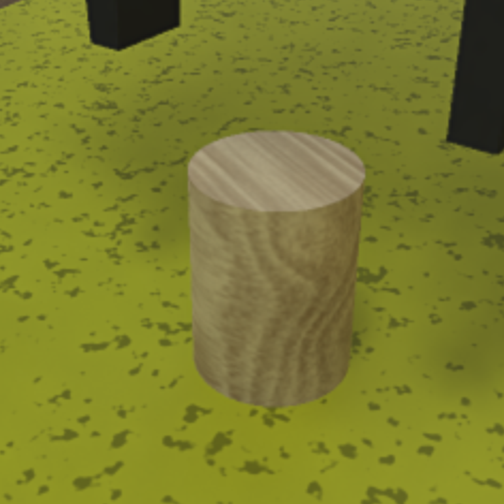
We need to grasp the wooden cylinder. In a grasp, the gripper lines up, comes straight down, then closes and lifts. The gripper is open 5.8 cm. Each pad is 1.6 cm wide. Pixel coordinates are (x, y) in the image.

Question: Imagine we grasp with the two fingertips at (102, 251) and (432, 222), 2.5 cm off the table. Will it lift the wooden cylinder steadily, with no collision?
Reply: Yes.
